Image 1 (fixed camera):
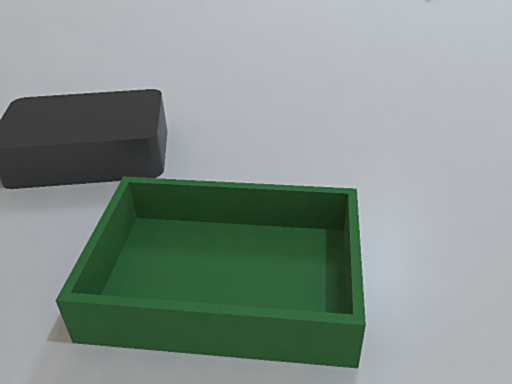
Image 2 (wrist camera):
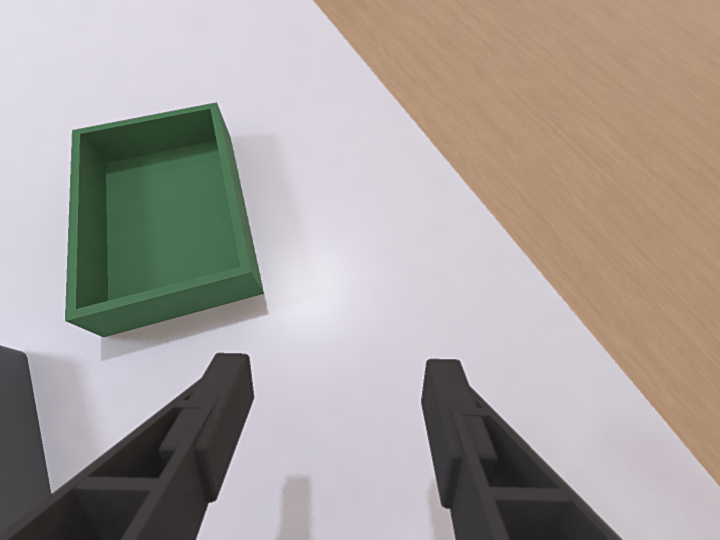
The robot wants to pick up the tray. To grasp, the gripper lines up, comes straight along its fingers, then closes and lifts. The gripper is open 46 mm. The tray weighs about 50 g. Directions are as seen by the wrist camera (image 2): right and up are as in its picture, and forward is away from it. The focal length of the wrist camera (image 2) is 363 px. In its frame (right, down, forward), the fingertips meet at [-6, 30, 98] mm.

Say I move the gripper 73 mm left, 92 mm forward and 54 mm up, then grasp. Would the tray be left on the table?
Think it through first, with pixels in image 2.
Open fingertips: [165, 221] and [253, 223]
Their height above the table: 5 mm
Way in: a finger hits the tray at [241, 270].
Answer: Yes.
